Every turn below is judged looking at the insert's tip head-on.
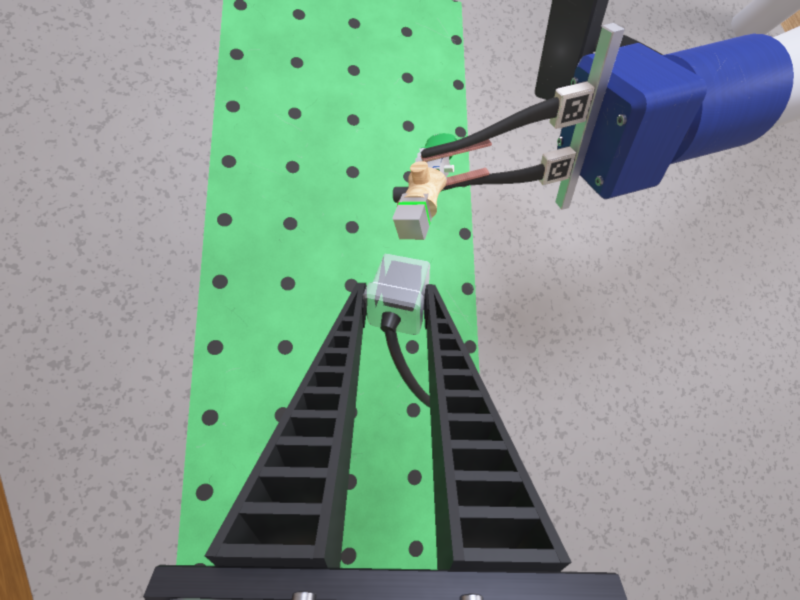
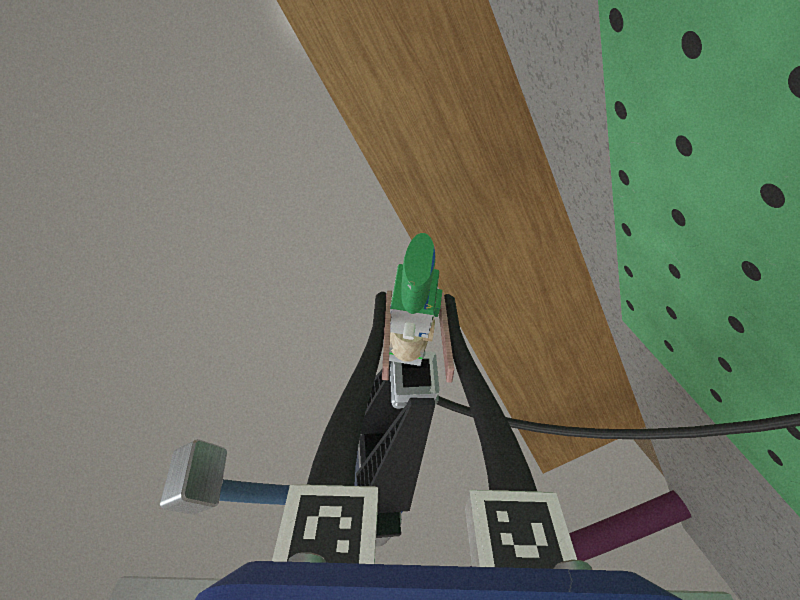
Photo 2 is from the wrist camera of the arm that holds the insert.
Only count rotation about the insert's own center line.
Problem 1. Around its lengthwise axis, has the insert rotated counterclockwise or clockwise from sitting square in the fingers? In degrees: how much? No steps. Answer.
7° counterclockwise
